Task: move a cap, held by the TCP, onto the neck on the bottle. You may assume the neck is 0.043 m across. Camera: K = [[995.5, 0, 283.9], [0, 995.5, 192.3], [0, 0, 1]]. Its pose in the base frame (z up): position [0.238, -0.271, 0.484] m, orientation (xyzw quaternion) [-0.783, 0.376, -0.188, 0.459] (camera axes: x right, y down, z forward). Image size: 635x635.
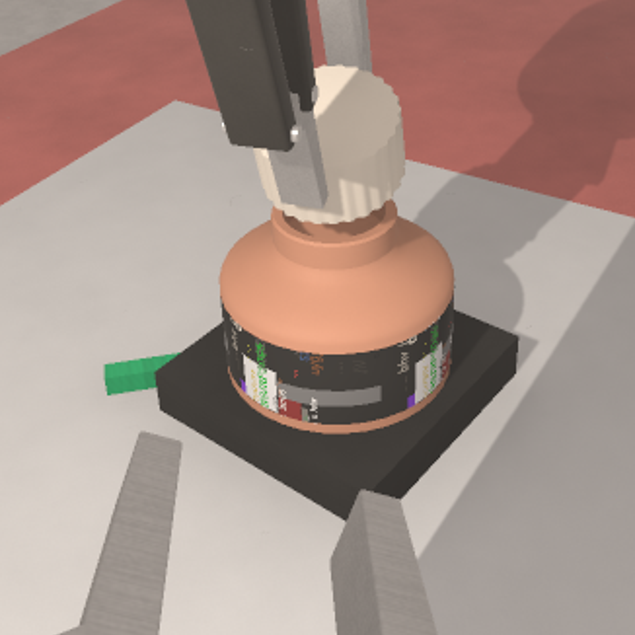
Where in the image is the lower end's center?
(332,168)
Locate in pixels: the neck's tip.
(333,209)
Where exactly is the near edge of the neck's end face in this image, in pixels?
(334,243)
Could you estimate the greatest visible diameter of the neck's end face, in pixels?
121 px
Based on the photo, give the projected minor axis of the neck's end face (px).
63 px
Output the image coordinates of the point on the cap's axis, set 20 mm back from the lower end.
(325,125)
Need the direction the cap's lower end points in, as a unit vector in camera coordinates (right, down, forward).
[0.15, 0.66, 0.73]
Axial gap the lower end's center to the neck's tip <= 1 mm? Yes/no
no
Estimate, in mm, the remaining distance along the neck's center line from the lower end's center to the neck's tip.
16.0 mm
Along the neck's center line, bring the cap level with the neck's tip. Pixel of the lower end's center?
(334,209)
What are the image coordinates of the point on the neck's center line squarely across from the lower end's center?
(332,168)
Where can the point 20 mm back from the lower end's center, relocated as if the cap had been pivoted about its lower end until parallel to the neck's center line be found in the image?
(331,114)
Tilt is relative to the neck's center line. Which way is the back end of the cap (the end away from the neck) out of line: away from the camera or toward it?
Toward it
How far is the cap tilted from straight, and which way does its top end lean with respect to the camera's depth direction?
17 degrees, top end toward the camera
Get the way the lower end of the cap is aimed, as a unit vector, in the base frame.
[0.29, 0.12, -0.95]
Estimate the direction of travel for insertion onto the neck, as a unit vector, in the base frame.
[0.00, 0.00, -1.00]
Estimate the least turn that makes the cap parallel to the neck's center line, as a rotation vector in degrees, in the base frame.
[-7, 17, 0]
